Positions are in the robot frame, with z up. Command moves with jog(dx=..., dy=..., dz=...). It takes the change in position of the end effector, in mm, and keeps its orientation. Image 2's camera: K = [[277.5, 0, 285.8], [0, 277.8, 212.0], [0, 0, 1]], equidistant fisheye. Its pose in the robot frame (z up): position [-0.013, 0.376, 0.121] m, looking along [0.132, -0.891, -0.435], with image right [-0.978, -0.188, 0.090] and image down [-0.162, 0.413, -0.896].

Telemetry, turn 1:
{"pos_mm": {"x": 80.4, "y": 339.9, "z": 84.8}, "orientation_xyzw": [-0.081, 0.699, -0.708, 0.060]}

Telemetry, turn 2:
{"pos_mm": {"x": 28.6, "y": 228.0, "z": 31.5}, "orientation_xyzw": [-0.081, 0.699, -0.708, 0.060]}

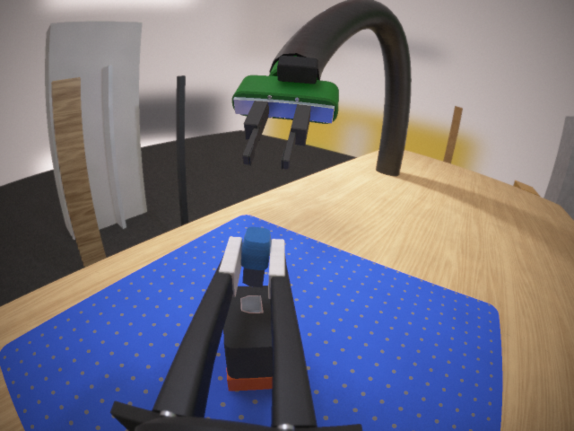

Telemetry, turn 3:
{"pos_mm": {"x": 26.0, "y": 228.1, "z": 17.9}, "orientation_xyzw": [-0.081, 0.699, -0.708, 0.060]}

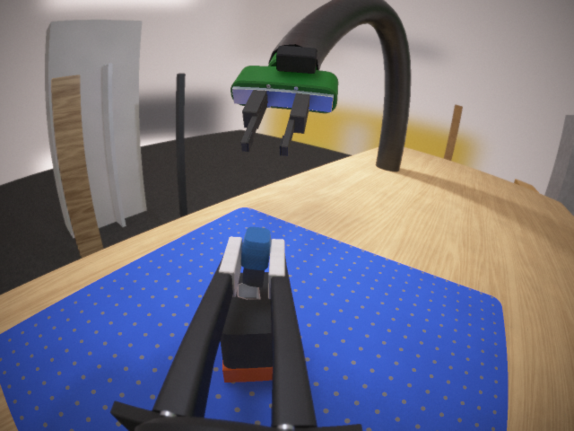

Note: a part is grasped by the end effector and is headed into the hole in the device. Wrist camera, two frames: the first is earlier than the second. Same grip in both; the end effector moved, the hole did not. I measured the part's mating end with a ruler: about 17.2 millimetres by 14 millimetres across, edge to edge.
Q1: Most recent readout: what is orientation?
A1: [-0.081, 0.699, -0.708, 0.060]
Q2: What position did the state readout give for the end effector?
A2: {"x": 26.0, "y": 228.1, "z": 17.9}
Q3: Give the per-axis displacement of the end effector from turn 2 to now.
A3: {"x": -2.6, "y": 0.1, "z": -13.6}
